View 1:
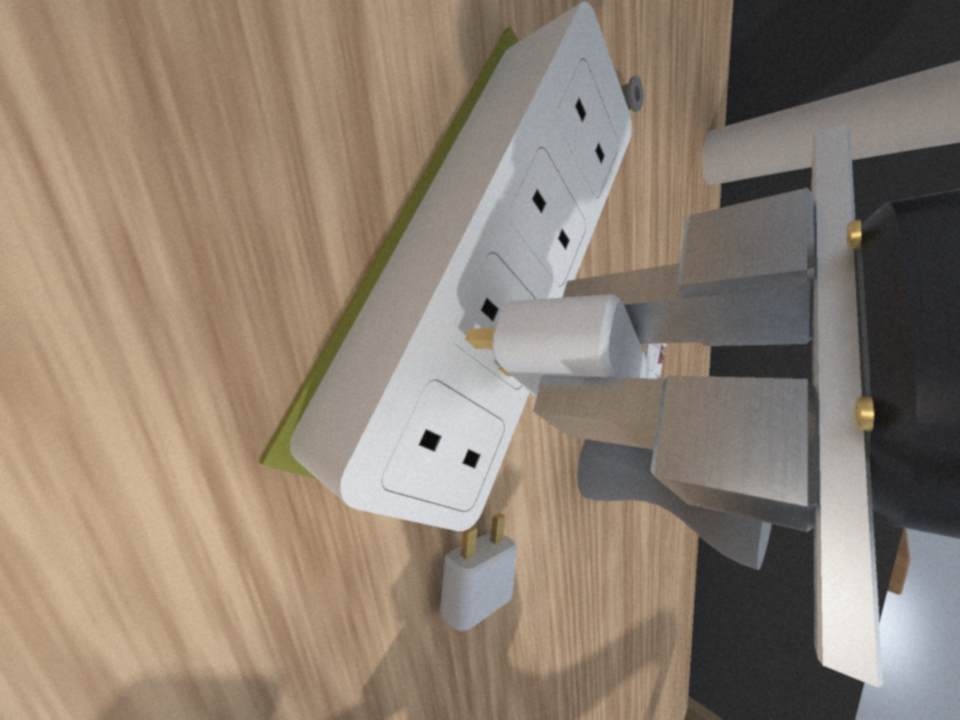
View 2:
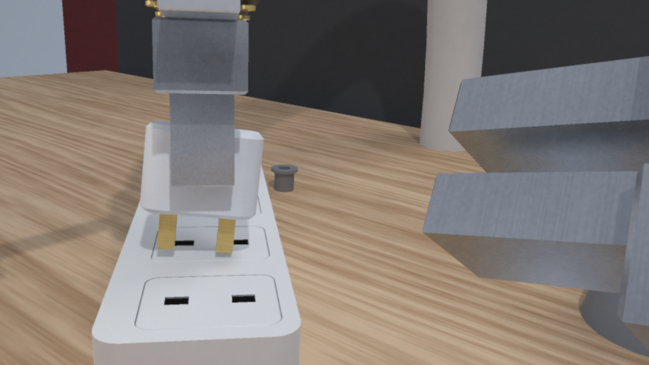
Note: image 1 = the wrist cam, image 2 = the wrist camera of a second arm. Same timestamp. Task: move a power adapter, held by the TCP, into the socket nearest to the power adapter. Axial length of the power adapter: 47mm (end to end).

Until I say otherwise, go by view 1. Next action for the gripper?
Swing the power adapter's tail end 4.5° toward the bottom of the picture and 8.2° toward the viewer, pivoting on its leading end. Shift the power adapter 11 mm toward the top of the picture and 12 mm away from the viewer. Then guide it straight in.
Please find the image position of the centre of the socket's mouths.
(506, 325)
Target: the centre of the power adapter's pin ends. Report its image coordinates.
(487, 354)
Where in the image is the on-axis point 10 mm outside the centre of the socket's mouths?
(527, 327)
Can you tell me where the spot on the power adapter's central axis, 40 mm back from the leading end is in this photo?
(603, 359)
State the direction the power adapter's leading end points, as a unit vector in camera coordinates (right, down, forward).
[-0.80, -0.04, 0.59]
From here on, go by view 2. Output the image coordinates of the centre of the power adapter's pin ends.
(195, 250)
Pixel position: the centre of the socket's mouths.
(211, 242)
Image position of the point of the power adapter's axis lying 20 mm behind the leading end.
(199, 199)
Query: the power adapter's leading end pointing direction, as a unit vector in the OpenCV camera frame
[-0.12, 0.98, 0.15]
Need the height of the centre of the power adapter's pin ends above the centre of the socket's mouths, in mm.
3 mm
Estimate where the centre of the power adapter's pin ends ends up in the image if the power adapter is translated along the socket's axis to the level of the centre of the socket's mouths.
(195, 257)
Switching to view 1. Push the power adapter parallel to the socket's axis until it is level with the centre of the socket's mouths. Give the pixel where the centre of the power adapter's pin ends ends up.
(481, 353)
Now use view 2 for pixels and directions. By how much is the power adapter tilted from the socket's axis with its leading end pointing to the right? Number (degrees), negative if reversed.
-5.7
